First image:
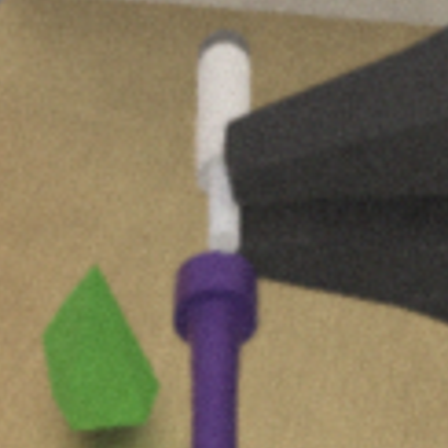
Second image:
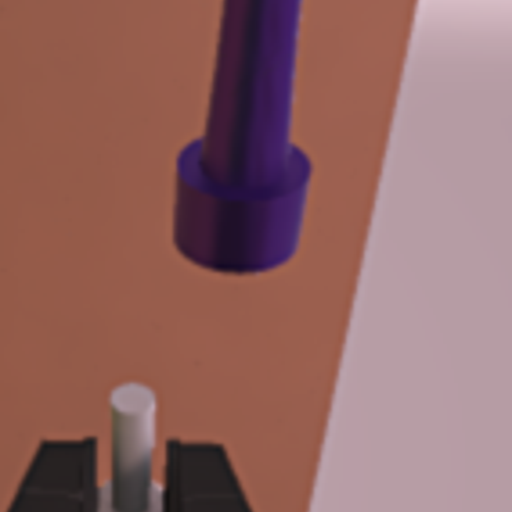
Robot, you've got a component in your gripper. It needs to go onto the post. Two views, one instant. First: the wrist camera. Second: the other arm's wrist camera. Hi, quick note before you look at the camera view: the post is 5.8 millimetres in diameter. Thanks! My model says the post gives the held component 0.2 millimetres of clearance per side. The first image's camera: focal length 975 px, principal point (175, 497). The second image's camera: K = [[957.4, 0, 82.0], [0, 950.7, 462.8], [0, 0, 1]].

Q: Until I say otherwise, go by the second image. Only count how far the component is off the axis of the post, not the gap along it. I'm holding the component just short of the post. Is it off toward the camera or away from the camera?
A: It's off away from the camera.
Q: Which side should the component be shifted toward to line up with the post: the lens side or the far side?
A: the lens side
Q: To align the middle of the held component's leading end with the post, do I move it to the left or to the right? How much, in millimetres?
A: 11.2 mm left
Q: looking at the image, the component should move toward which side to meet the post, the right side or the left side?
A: the left side
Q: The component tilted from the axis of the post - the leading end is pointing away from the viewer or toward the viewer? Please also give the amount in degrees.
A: 0 degrees
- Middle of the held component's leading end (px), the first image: (215, 283)
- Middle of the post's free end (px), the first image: (223, 243)
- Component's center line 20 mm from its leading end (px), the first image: (214, 367)
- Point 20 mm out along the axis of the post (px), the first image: (222, 313)
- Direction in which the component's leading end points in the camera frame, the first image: [0.03, -0.80, 0.60]
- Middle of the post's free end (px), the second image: (132, 398)
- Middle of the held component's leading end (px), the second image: (235, 238)
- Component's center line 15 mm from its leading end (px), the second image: (248, 116)
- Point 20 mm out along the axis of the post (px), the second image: (135, 277)
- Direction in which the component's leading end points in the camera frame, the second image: [0.02, 0.67, 0.74]
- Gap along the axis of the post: 24.7 mm
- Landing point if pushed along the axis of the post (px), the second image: (217, 393)
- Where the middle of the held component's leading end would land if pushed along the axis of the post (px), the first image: (216, 194)
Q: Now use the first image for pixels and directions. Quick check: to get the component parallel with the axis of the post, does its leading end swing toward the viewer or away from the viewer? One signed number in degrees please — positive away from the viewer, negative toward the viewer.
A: 0
